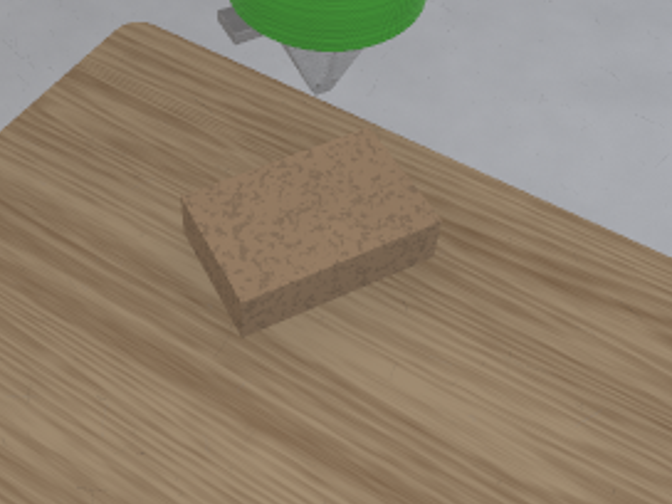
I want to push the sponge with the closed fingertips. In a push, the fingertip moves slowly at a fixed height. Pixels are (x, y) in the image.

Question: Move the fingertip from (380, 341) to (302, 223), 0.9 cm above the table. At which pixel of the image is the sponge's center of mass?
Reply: (308, 227)

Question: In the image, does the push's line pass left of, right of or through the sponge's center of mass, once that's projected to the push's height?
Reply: Through it

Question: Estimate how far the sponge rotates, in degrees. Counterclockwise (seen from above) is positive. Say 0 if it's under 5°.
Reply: 0
